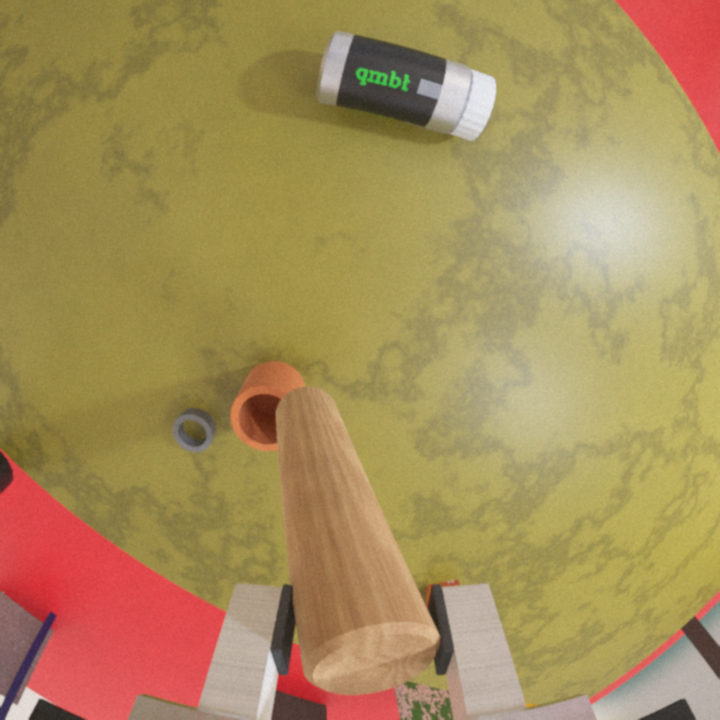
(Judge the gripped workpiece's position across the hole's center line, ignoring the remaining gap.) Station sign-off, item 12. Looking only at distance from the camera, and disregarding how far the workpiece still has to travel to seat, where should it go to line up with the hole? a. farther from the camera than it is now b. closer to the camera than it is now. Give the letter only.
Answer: a
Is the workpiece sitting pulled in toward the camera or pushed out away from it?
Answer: Pulled in toward the camera, 15 mm.
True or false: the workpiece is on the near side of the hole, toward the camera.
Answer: True
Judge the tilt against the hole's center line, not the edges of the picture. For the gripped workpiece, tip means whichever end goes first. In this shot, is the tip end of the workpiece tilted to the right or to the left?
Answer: It's tilted to the left.
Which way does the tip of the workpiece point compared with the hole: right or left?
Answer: Left
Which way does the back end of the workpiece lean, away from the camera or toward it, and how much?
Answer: Toward the camera, 2 degrees.
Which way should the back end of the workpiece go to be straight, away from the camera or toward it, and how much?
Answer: Away from the camera, 2 degrees.
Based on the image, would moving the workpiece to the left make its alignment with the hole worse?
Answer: No
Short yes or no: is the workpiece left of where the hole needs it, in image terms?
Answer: No
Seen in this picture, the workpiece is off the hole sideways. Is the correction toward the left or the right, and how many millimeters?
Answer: Toward the left, 18 mm
